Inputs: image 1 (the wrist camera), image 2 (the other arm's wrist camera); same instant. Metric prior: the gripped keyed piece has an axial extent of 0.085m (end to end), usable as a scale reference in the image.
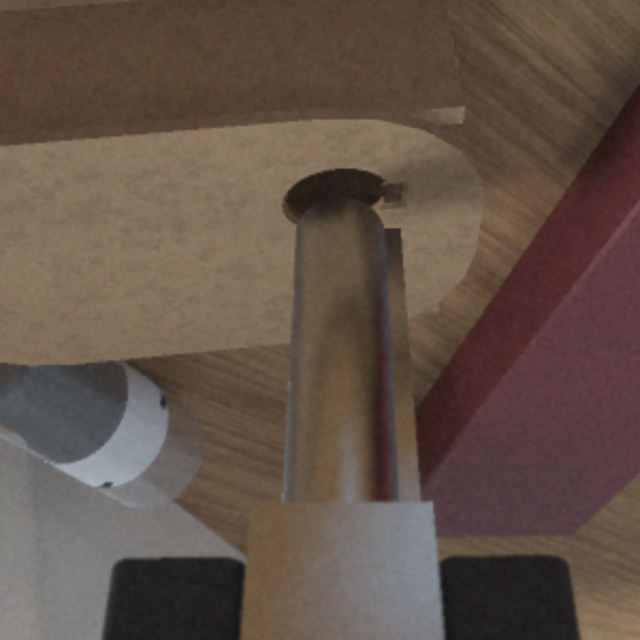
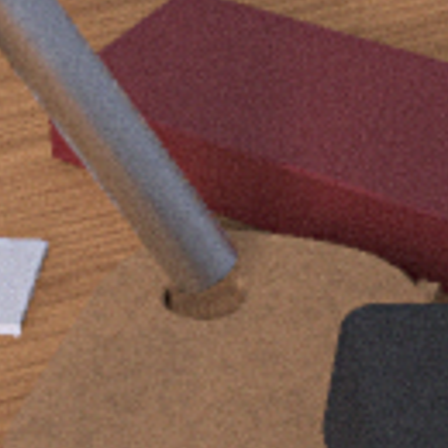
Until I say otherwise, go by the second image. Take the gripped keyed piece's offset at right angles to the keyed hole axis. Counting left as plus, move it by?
1 mm
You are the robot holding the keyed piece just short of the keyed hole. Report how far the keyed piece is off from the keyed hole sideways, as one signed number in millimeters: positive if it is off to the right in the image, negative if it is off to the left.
+1 mm
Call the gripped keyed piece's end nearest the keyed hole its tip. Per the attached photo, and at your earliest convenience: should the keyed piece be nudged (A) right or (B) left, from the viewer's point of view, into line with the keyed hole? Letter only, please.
B
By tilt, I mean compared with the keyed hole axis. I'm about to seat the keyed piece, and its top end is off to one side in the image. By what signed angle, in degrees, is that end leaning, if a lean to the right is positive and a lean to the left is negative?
-30°
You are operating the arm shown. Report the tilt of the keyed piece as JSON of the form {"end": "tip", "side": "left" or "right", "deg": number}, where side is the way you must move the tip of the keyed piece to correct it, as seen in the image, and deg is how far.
{"end": "tip", "side": "left", "deg": 30}
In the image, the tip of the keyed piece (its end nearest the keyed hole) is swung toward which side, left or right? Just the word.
right
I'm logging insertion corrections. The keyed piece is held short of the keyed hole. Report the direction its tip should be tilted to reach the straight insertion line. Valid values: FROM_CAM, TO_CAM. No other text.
FROM_CAM
